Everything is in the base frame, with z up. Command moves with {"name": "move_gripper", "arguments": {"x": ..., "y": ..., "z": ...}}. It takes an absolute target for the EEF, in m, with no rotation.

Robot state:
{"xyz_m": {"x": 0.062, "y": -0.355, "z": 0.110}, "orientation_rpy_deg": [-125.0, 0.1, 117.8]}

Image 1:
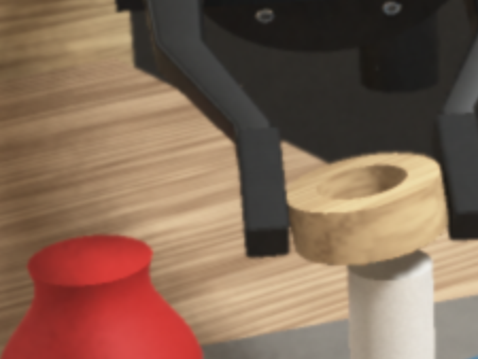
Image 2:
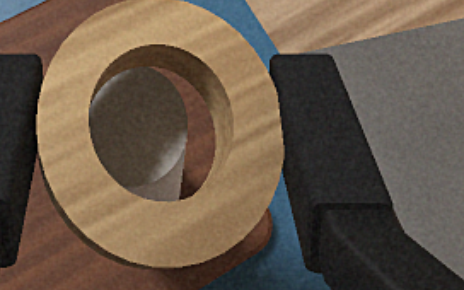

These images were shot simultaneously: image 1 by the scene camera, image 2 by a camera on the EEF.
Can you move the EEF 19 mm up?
{"name": "move_gripper", "arguments": {"x": 0.062, "y": -0.355, "z": 0.129}}
